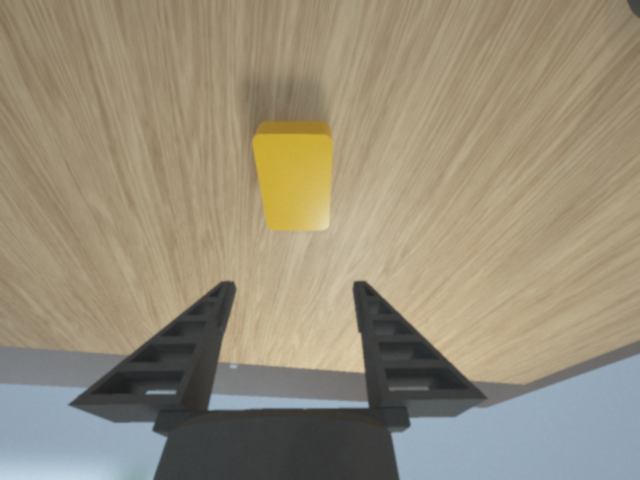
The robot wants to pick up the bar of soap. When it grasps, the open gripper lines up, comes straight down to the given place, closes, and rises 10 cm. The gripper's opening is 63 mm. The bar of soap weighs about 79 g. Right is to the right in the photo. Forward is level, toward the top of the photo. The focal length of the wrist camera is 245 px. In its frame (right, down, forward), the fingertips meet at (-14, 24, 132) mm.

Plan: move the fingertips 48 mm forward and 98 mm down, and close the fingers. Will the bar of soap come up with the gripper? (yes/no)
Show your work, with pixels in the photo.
Open fingertips: (251, 126) and (343, 128)
Their height above the table: 4 mm
Way in: clear.
The fingers overlap it by 19 mm from their tips.
Width at the pads: 51 mm
Once gripped, the pads press on it about 15° from head-on.
Weight: about 79 g
Center of mass: (296, 181), 39 mm horizontally from the middle of where it's gripped
The pads can hold that.
Answer: yes
